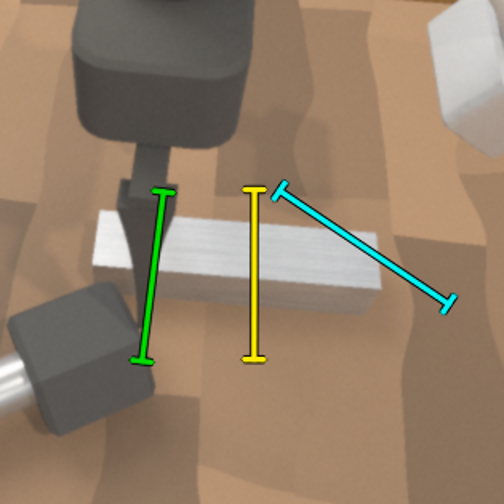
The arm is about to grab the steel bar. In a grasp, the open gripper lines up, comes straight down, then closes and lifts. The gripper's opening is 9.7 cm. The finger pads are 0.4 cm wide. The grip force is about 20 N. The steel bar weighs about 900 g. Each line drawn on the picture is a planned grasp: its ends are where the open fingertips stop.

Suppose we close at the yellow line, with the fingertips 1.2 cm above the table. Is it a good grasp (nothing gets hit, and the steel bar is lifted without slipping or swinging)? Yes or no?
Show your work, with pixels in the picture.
Open fingertips: (254, 359) and (254, 189)
Way in: clear.
The fingers overlap it by 1.6 cm from their tips.
Width at the pads: 3.0 cm
Once gripped, the pads press on it head-on.
Weight: about 900 g
Center of mass: (232, 263), 1.1 cm horizontally from the middle of where it's gripped
The pads can hold that.
Answer: Yes
